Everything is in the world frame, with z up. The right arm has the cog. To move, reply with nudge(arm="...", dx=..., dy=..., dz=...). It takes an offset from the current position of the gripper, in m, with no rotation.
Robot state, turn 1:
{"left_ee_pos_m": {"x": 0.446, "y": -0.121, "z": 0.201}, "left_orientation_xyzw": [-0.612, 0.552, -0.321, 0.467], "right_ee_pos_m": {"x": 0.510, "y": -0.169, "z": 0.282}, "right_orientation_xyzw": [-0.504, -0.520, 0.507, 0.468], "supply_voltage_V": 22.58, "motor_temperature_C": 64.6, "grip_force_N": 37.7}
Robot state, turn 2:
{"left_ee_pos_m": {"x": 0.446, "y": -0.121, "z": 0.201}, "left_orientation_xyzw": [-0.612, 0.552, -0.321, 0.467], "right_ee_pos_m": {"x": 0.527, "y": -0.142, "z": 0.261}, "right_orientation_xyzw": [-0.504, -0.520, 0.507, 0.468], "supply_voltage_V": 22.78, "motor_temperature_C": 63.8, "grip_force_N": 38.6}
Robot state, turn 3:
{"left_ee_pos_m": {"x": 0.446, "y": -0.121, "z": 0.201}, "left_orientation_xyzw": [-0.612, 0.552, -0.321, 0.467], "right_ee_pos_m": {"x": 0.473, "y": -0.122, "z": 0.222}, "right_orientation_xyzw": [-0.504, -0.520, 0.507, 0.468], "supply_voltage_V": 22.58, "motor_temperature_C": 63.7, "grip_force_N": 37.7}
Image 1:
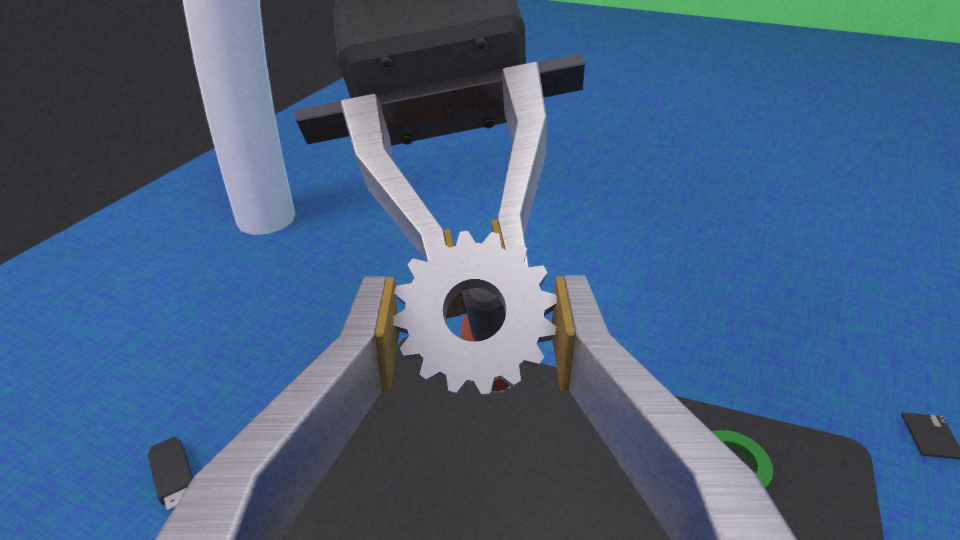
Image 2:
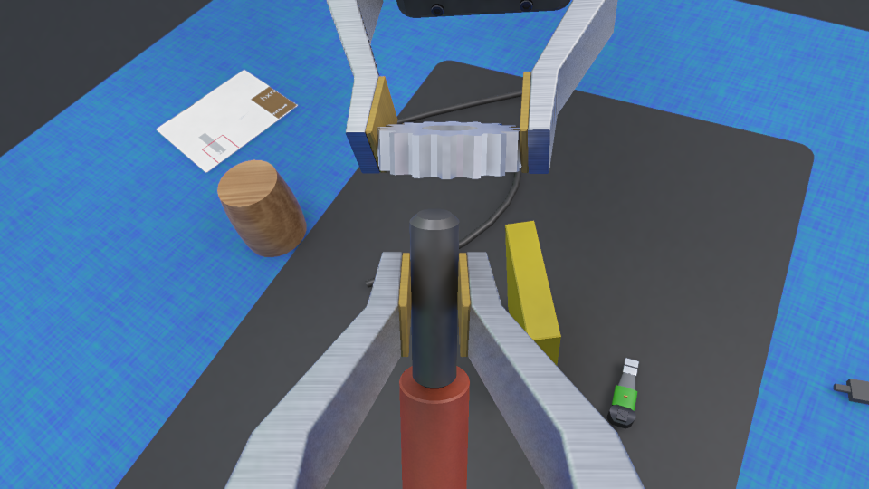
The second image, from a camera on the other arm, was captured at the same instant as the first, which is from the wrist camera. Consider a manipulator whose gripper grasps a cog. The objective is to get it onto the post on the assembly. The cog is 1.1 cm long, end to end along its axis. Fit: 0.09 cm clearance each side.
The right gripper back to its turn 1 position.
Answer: nudge(arm="right", dx=0.037, dy=-0.047, dz=0.060)
